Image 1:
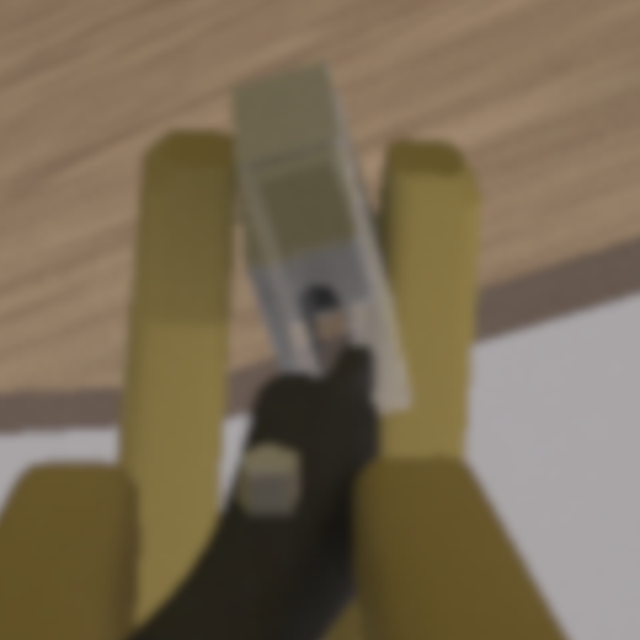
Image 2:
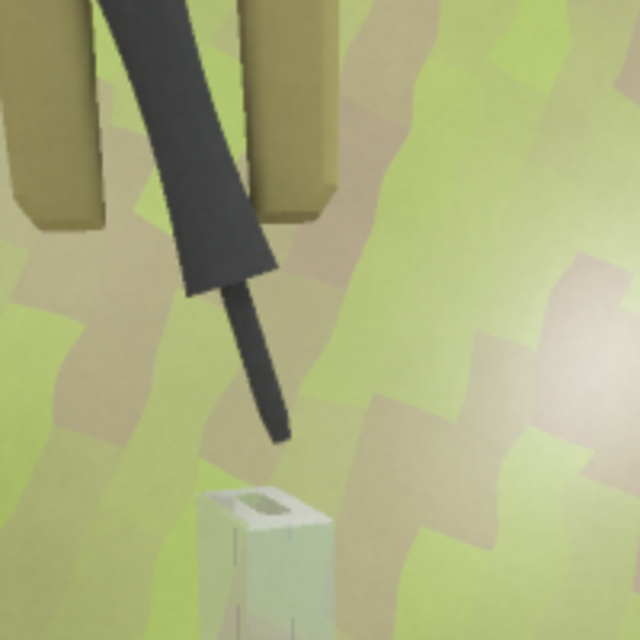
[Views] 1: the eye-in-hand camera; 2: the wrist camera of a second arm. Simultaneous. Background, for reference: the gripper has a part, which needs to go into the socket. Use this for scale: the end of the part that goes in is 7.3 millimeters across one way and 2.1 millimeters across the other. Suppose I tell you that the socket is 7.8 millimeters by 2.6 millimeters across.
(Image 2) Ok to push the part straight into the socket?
Not yet. Swing the part's rear end 17° right and 2° closer to the camera, pivoting on its leading end. Turn it 17° counterclockwise, as seen from its rear end. Shift the part 1.5 mm left. Then push it straight in.

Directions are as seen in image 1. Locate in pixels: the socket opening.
(330, 339)

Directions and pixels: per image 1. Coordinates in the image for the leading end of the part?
(362, 385)

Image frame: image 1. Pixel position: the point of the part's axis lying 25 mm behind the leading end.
(254, 614)

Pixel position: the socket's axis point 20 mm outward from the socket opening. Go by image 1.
(357, 528)

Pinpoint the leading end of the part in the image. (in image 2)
(280, 437)

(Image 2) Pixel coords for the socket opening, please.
(262, 503)

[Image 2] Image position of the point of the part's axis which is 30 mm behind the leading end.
(153, 37)

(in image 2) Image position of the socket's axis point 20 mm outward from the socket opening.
(258, 239)

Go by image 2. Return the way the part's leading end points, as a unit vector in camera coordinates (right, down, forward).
[0.29, 0.92, 0.26]

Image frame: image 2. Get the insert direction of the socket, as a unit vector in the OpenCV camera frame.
[0.00, 0.95, 0.31]

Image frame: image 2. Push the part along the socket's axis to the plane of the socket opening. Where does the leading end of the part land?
(281, 503)

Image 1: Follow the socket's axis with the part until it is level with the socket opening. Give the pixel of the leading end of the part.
(355, 341)

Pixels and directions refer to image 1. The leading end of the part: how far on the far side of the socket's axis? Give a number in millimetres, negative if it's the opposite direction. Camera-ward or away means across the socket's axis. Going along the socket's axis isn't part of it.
+0.4
